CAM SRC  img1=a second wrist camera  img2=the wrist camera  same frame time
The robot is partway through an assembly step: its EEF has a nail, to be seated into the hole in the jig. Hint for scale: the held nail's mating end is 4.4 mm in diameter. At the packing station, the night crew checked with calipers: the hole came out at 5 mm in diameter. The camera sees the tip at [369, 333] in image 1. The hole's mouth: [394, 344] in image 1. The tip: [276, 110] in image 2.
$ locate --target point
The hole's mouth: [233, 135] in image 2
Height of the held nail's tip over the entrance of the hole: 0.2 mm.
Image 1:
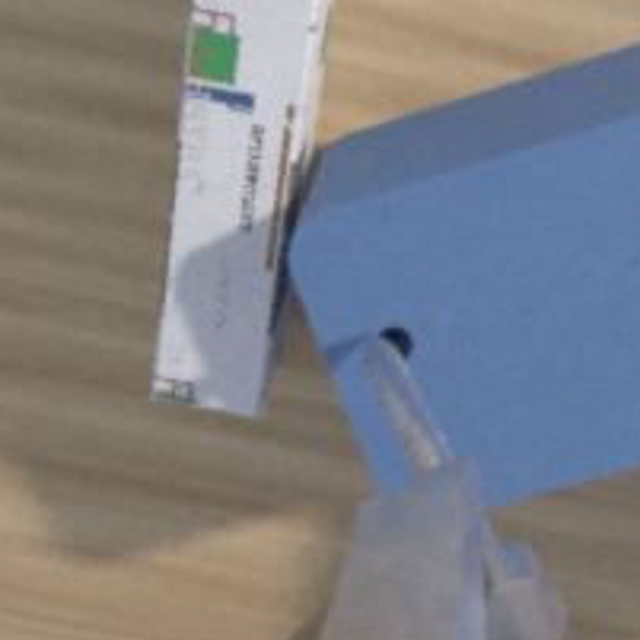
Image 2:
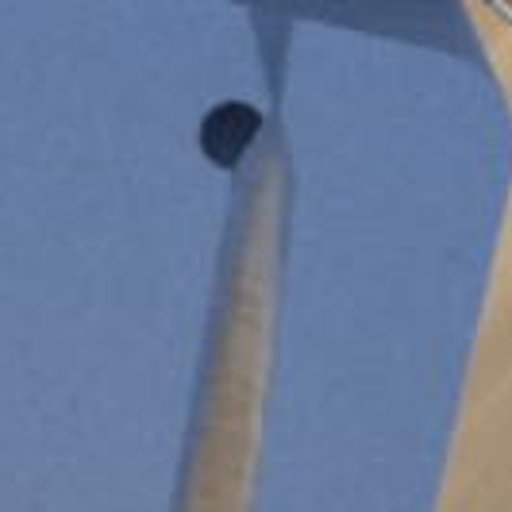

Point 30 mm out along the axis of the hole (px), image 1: [377, 455]
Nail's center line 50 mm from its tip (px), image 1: [479, 554]
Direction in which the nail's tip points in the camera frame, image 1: [-0.30, -0.46, 0.84]
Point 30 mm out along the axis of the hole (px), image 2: [268, 438]
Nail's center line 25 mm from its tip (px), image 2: [225, 427]
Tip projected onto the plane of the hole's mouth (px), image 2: [276, 109]
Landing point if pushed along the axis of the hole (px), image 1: [369, 333]
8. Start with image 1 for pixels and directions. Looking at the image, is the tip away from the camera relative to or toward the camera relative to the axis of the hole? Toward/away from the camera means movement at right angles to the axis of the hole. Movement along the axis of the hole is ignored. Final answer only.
Toward
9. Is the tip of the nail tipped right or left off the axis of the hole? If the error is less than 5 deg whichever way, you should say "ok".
Left
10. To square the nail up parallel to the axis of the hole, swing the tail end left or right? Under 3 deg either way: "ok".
Left
